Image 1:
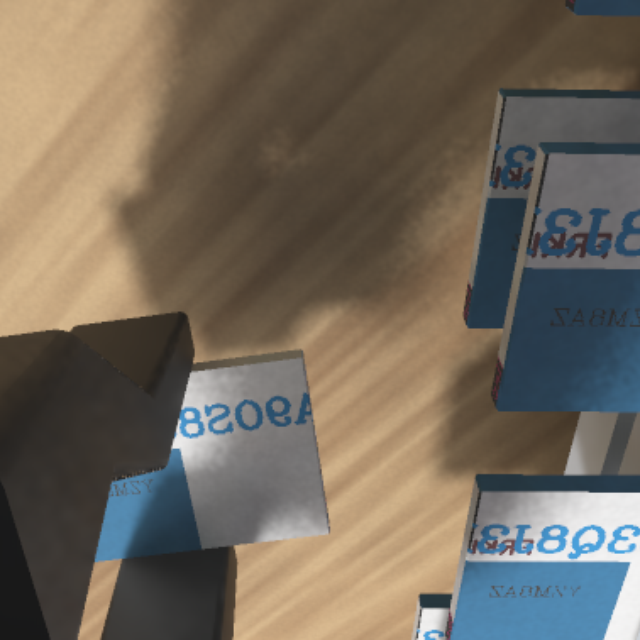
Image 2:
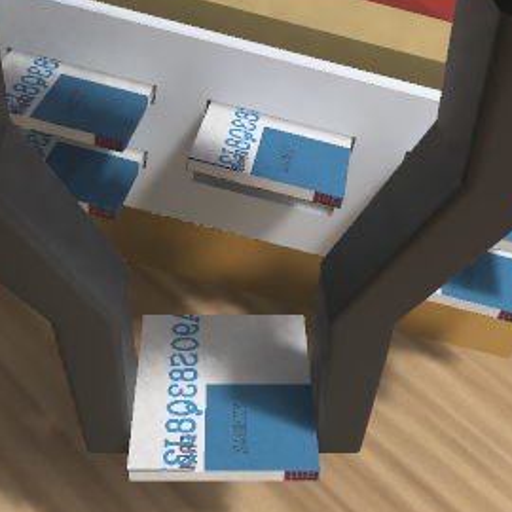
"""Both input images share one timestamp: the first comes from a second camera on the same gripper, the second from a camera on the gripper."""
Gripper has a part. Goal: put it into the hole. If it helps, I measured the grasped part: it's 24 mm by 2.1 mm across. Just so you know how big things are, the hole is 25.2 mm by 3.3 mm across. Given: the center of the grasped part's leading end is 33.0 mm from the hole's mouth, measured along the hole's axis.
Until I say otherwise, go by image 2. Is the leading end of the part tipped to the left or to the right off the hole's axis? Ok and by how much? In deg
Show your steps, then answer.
Leading end at (223, 319)
30 mm back along its center line: (223, 464)
If it were straight, that would be at (185, 459)
The difference has a component of 38.0 px to the right
At about 7.9 px/mm, that's 38.0 / 7.9 = 4.8 mm
Its tail end leans asin(4.8 / 30) = 9° that way, so its leading end points to the left
Answer: 9° left
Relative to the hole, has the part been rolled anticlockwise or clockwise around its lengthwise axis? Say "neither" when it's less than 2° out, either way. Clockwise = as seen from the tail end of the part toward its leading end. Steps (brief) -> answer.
Across its leading end, its midline runs from (144, 319) to (303, 319)
Matched to the hole, that would run from (144, 307) to (300, 331)
So it's rolled about 11° anticlockwise
Answer: anticlockwise
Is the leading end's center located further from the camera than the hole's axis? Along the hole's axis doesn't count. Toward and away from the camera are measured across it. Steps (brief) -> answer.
Image 2: leading end at (223, 319), hole at (263, 190)
Image 1: leading end at (317, 444), hole at (607, 479)
Let g be the gap along the axis, d the offset away from image 2's camera, and s the offset to the right in image 2
s ≈ -0.9 mm
In image 2 it looks 19.6 mm out along the axis: 0.48 g + 0.87 d + 0.01 s = 19.6
In image 1 it looks 31.3 mm out along the axis: 0.92 g + 0.26 d + 0.28 s = 31.3
Solving: g = 33.1 mm, d = 4.3 mm
Answer: yes
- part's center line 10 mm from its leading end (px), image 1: (232, 454)
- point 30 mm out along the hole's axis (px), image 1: (344, 477)
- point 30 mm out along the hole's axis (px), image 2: (238, 288)
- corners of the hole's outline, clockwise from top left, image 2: (195, 164), (336, 200), (331, 217), (192, 181)
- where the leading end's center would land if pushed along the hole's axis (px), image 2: (253, 210)
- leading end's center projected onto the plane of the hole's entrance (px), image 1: (596, 446)
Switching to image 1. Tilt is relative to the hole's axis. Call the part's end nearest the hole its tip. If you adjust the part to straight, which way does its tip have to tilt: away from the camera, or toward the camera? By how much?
Away from the camera, 6 degrees
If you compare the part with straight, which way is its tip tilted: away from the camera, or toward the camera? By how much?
Toward the camera, 6 degrees
